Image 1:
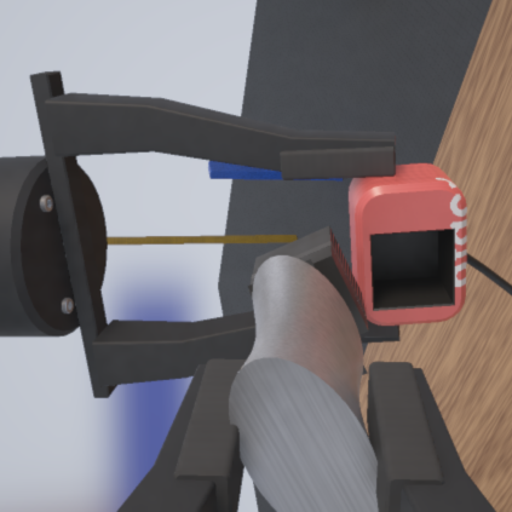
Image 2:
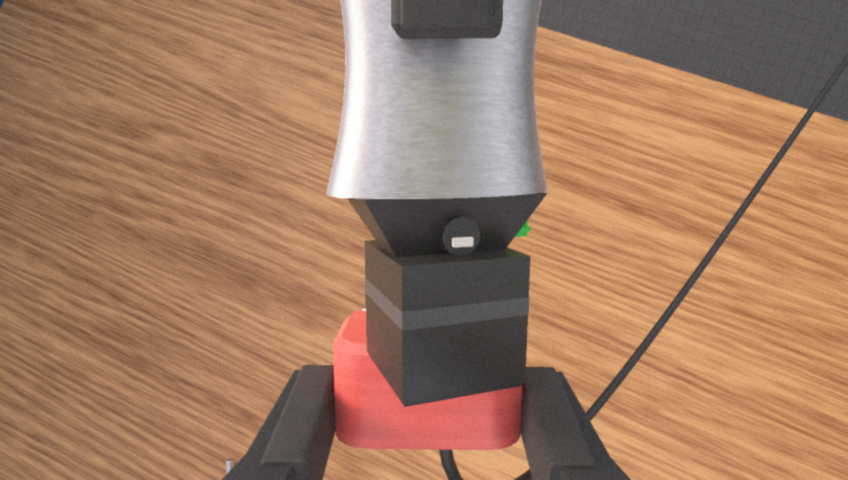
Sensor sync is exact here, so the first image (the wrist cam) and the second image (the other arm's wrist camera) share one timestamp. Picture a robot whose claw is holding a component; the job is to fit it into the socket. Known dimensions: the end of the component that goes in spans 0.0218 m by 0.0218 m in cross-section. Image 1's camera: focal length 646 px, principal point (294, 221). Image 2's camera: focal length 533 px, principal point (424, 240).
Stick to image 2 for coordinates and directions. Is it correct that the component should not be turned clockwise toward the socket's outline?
No

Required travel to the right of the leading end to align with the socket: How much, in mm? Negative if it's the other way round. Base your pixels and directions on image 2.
0

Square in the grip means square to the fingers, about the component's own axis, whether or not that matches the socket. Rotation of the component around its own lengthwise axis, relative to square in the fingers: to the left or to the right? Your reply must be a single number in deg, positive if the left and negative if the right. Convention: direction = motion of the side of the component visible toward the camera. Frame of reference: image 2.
-25.5

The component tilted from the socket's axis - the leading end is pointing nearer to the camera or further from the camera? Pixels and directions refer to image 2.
Further

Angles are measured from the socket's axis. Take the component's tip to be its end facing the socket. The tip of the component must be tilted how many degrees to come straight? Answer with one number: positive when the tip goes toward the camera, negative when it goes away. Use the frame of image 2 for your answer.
+1.6°

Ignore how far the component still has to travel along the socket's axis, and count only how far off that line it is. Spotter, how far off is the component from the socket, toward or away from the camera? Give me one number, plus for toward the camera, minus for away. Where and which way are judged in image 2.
+29 mm

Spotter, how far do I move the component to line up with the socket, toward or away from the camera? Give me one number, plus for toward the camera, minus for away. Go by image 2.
-29 mm

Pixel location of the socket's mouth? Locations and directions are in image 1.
(413, 270)

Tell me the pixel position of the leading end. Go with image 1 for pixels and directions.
(309, 274)

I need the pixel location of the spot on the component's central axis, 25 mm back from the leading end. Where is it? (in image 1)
(309, 315)

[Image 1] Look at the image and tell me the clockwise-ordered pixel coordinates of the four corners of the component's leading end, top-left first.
(259, 257), (328, 226), (359, 291), (291, 319)

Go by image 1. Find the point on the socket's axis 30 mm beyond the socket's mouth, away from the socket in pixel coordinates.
(435, 321)

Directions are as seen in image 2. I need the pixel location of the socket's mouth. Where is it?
(443, 324)

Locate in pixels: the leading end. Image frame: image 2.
(440, 370)

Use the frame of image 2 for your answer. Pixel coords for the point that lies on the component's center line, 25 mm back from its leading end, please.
(442, 234)

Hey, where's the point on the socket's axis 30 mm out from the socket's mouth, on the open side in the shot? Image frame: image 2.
(445, 195)

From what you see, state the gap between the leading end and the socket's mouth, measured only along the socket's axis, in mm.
1

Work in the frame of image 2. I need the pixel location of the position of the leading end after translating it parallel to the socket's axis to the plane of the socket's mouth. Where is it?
(440, 373)

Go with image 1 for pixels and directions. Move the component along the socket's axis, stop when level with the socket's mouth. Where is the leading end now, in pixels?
(309, 273)
